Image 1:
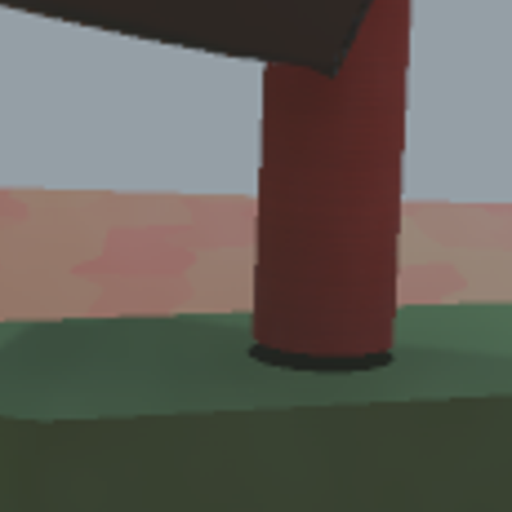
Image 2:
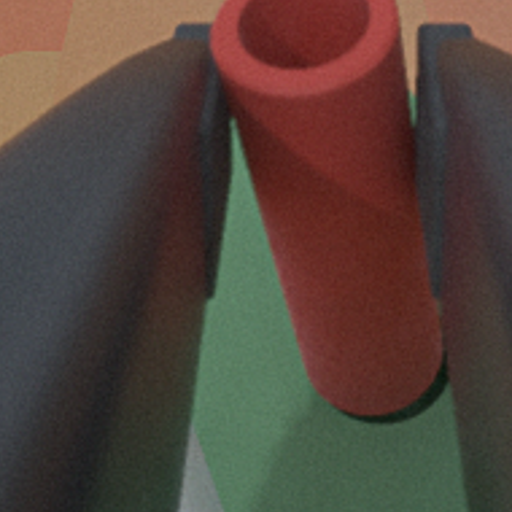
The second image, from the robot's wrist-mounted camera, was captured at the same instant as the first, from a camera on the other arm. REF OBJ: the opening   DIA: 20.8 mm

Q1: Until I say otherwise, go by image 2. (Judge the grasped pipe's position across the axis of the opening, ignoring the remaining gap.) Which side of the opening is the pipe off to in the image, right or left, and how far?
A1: Left, 1 mm

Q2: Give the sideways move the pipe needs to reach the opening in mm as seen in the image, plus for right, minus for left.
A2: +1 mm

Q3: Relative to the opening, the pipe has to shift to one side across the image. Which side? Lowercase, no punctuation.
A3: right
